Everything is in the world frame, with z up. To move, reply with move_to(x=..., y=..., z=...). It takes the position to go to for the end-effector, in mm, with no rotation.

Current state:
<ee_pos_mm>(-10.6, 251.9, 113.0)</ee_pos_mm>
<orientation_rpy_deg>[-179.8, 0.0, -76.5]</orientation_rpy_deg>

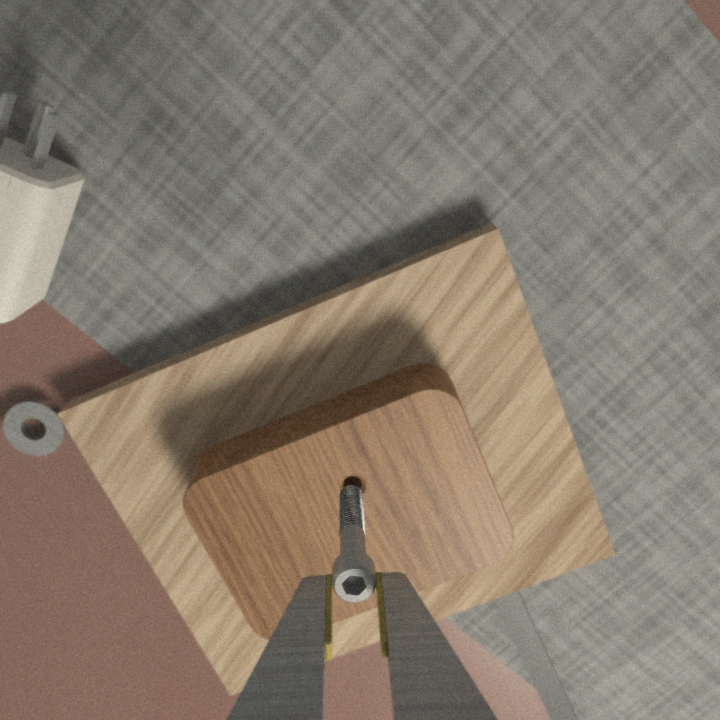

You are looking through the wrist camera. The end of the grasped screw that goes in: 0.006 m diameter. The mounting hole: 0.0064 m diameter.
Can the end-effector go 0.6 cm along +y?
move_to(x=-10.6, y=257.9, z=113.0)
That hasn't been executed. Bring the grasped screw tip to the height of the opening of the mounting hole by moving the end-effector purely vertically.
move_to(x=-10.6, y=251.9, z=68.2)
